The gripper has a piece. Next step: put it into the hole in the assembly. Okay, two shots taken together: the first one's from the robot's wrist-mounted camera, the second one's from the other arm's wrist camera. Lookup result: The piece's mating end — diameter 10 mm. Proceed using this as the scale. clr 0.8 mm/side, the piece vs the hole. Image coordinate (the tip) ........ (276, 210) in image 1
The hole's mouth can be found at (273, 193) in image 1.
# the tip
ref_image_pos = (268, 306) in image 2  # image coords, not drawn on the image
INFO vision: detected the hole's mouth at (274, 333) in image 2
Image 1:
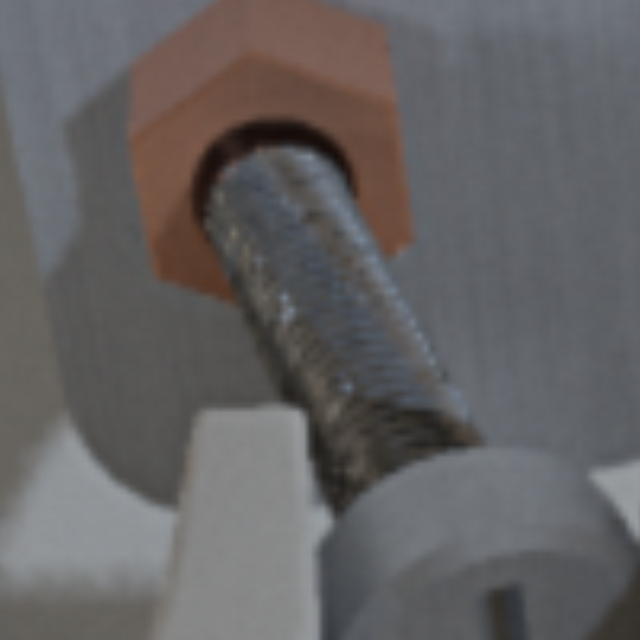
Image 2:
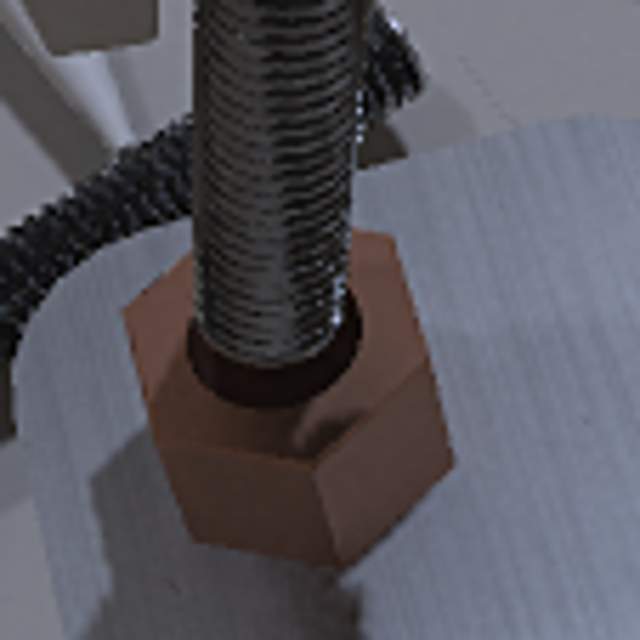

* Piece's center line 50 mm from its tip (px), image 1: (473, 613)
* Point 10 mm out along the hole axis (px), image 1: (277, 259)
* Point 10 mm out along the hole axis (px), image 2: (248, 250)
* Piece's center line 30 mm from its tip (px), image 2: (281, 19)
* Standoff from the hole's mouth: 3.0 mm
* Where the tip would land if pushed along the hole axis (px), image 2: (275, 330)
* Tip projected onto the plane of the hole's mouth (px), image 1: (274, 191)
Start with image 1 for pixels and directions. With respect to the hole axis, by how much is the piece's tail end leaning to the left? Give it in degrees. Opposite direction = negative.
-10.6
